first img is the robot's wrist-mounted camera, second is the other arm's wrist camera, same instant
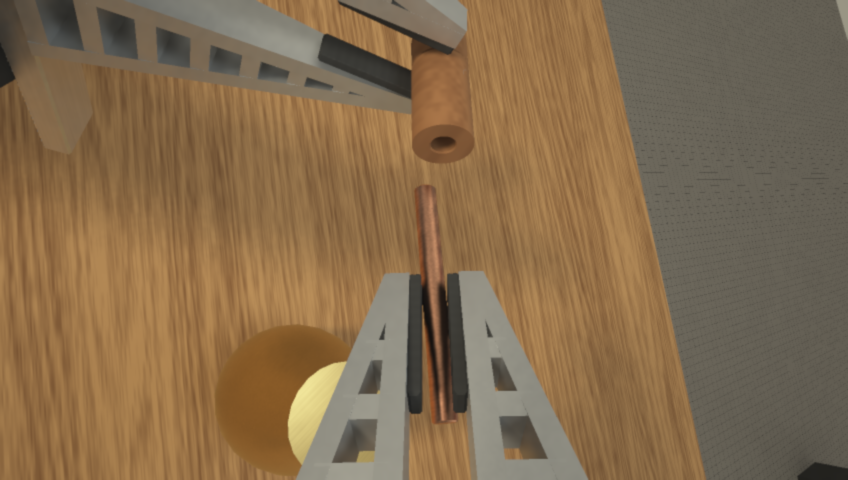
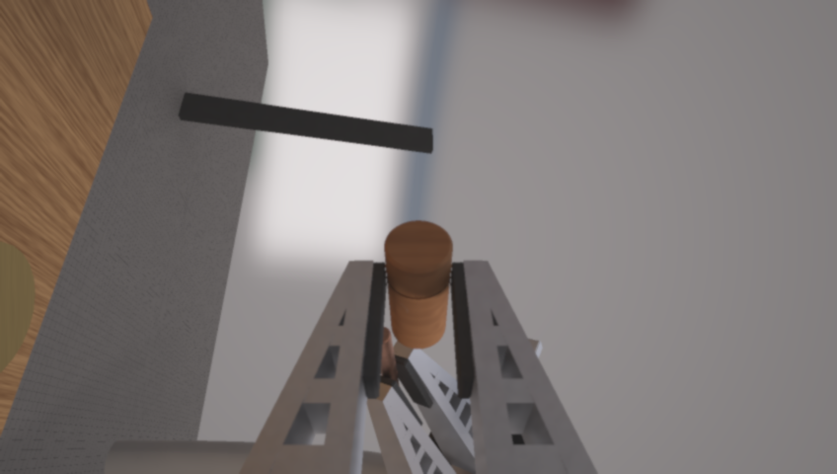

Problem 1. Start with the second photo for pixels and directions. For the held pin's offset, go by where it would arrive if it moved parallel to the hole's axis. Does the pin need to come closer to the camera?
Yes.

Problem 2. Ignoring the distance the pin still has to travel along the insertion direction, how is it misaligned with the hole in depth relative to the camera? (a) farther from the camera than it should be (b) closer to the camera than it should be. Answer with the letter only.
a

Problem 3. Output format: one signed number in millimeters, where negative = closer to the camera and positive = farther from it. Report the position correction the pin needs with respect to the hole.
-0.9

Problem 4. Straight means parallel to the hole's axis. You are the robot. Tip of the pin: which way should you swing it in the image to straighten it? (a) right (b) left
a

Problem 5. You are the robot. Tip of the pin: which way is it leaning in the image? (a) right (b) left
b

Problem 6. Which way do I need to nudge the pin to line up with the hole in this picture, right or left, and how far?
Right, 8.1 mm

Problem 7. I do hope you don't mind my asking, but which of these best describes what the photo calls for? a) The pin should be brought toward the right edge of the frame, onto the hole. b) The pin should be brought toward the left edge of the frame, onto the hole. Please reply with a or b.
a

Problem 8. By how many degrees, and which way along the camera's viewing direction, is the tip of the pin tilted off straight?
3° toward the camera
